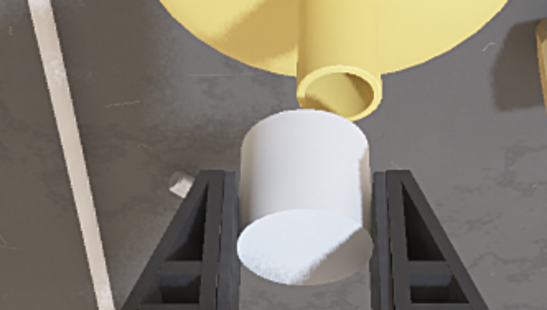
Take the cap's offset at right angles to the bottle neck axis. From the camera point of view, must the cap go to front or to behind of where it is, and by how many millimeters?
To front, 4 mm

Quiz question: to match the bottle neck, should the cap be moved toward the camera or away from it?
Toward it

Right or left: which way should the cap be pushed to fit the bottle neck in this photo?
It should be pushed to the right.

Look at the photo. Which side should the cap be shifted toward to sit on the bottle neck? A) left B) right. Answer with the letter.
B
